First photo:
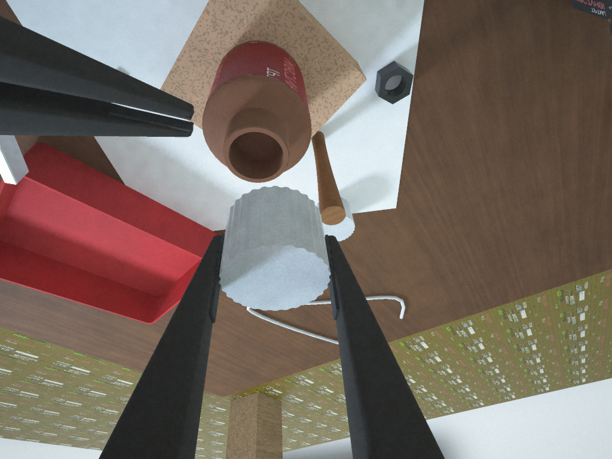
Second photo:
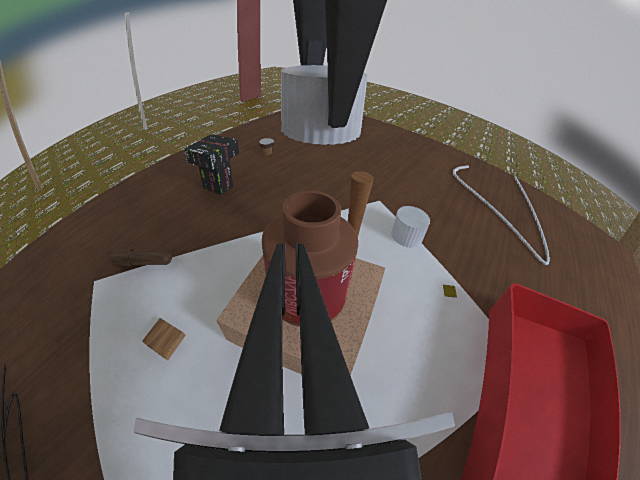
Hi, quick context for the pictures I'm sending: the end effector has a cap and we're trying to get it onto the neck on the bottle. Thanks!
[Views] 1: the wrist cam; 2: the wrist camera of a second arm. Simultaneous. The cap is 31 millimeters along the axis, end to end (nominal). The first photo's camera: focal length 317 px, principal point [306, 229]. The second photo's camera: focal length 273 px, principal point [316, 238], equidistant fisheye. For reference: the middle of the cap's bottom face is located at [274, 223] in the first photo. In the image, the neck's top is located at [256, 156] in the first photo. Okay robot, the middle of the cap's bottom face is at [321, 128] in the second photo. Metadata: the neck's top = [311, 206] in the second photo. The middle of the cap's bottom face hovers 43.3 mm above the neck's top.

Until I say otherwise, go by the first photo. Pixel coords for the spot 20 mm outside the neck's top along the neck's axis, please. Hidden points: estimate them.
[254, 180]
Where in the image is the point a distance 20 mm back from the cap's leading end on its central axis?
[275, 258]
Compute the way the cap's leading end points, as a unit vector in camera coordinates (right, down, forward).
[-0.08, -0.71, 0.70]
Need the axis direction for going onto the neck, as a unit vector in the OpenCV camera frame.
[-0.07, -0.71, 0.70]
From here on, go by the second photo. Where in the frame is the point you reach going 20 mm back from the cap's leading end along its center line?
[323, 92]
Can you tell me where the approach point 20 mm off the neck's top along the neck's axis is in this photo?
[313, 176]
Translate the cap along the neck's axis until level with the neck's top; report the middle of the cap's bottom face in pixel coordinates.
[316, 196]
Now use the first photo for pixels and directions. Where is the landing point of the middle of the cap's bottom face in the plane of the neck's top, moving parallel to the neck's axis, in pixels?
[274, 166]
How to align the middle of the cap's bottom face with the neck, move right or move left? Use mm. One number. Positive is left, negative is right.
+9.7
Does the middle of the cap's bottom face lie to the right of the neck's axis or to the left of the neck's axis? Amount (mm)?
9.7 mm right
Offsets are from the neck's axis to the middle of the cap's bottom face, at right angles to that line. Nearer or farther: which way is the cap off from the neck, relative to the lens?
Farther
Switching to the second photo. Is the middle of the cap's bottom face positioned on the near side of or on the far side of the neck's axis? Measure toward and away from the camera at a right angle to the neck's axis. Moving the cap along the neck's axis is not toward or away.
far side
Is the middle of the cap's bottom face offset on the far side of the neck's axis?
yes
